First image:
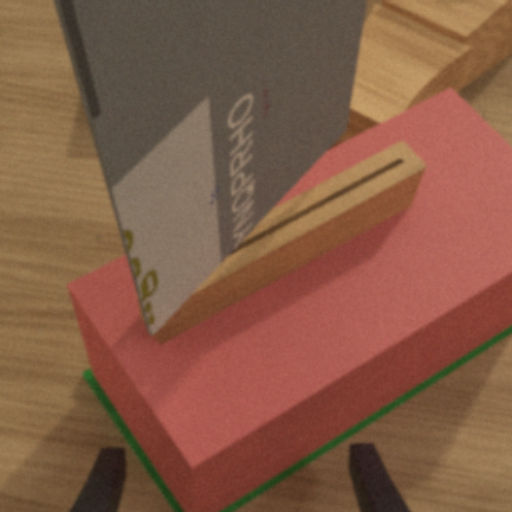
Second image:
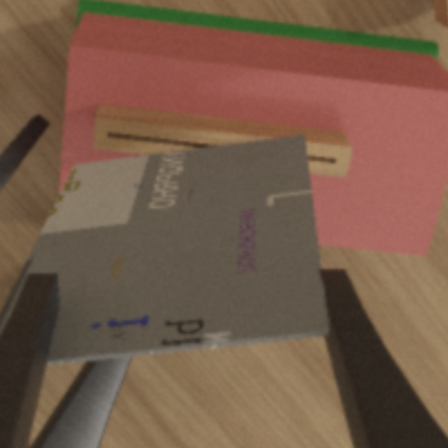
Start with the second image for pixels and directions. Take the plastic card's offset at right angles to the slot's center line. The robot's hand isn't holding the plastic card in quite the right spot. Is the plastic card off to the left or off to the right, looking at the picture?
It's off to the left.

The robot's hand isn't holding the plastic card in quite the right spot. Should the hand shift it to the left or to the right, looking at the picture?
It should shift it to the right.

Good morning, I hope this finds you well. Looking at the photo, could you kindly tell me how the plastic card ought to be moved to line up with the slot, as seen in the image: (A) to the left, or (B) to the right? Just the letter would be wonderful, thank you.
B

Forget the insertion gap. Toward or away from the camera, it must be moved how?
Away from the camera

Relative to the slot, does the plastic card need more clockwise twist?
Yes.

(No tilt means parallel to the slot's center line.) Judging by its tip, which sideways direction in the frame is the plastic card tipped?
Right

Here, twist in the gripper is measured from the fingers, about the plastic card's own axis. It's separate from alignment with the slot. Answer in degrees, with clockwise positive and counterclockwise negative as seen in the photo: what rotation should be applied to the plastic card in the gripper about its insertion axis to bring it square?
+9°

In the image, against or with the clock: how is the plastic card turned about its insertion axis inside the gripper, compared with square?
against the clock
